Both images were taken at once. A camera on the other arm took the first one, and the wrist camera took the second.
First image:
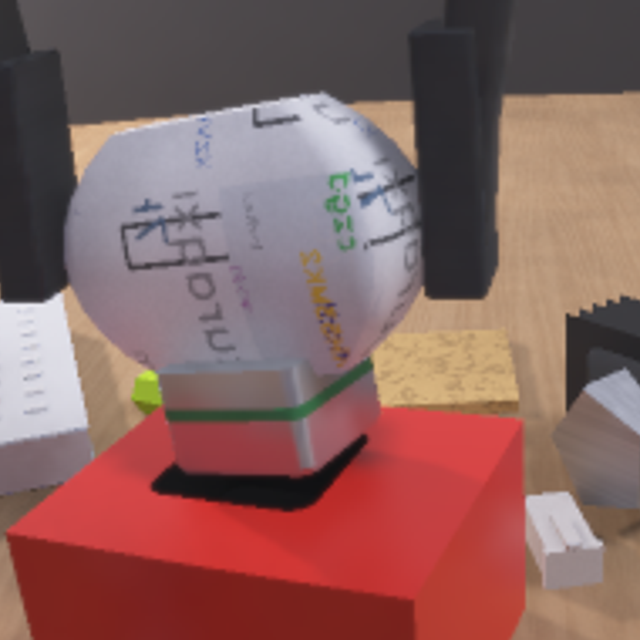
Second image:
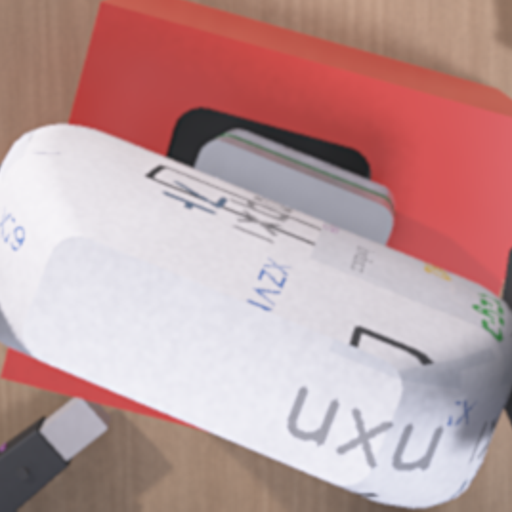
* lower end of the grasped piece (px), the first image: [282, 444]
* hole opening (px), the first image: [261, 461]
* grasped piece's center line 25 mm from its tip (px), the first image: [250, 291]
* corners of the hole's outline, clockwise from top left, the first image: [140, 491], [223, 417], [376, 432], [306, 514]
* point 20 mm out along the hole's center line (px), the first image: [247, 344]
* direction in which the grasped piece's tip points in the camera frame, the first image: [0.18, 0.93, 0.32]
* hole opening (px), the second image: [252, 223]
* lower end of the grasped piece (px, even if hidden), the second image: [281, 241]
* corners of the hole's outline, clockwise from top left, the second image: [180, 100], [378, 154], [322, 343], [127, 291]
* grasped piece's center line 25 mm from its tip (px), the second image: [254, 284]
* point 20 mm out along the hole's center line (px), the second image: [247, 269]
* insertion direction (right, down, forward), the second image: [-0.03, -0.12, 0.99]
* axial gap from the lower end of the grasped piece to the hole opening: 3.6 mm
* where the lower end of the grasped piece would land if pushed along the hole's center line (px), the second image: [281, 233]
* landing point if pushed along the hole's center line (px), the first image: [284, 465]
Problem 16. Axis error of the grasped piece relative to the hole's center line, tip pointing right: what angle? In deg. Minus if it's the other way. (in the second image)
6.9
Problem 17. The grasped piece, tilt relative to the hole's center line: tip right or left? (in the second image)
right
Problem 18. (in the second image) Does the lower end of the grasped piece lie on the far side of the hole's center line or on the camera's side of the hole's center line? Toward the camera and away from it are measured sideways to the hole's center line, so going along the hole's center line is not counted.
far side
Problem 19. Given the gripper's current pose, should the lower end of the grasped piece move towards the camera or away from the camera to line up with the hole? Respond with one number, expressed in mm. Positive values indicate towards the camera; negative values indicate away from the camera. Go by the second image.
1.2
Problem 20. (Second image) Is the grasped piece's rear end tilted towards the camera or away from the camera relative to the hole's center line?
towards
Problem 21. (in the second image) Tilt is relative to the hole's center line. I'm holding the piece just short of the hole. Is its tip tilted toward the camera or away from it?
Away from the camera.
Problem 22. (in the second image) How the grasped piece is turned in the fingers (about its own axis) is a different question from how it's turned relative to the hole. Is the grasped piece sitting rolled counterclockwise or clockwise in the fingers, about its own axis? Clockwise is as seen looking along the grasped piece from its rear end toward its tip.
clockwise
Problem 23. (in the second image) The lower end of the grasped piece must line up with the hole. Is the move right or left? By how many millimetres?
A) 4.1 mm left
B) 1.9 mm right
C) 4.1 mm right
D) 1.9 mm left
A
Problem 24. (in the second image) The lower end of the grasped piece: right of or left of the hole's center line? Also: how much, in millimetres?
4.1 mm right
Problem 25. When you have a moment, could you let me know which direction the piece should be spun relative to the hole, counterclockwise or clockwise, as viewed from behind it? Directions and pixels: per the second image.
Counterclockwise
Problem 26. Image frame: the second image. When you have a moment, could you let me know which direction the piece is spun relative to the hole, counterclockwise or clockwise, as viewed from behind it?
Clockwise
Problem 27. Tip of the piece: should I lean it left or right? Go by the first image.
Left.
